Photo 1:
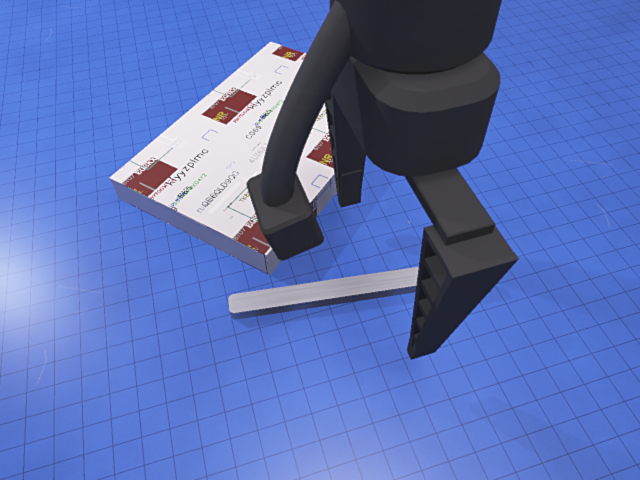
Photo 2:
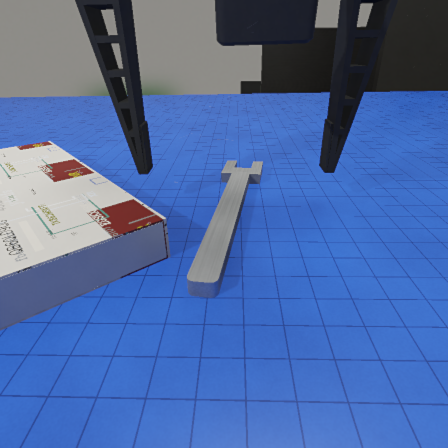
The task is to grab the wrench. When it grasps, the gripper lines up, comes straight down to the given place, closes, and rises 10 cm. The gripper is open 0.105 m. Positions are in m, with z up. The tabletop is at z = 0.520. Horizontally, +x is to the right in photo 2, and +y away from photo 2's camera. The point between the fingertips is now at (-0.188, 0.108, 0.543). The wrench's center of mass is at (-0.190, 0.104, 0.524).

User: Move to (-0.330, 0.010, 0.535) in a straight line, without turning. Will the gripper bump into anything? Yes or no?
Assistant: Yes
